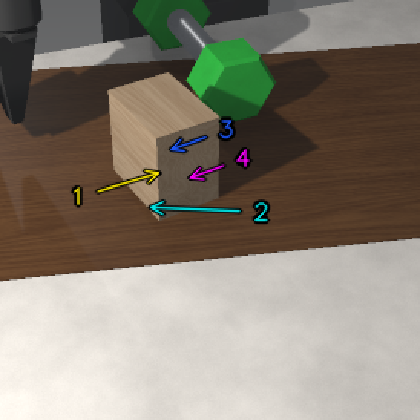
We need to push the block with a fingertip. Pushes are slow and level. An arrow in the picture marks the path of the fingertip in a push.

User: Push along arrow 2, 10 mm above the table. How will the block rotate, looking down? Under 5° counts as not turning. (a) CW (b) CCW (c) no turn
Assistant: a
